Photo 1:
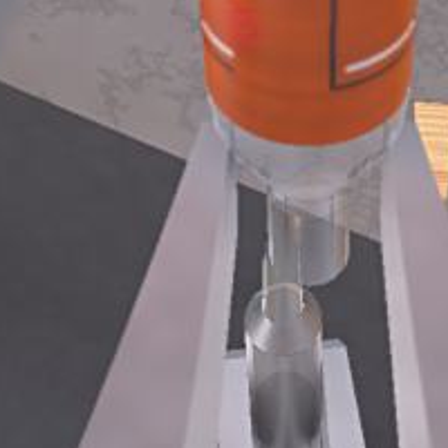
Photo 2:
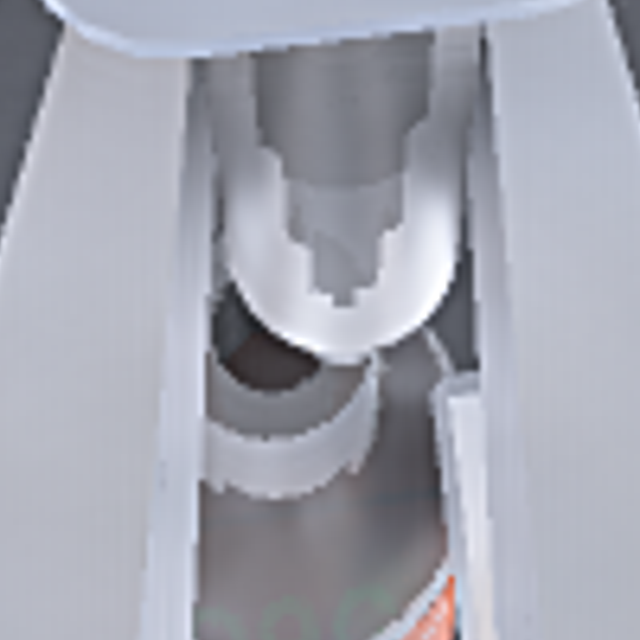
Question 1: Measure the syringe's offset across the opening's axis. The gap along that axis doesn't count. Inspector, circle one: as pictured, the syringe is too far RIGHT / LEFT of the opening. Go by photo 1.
Left
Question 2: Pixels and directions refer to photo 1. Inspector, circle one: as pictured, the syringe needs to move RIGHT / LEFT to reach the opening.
Right
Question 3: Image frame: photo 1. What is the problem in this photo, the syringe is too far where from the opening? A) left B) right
A
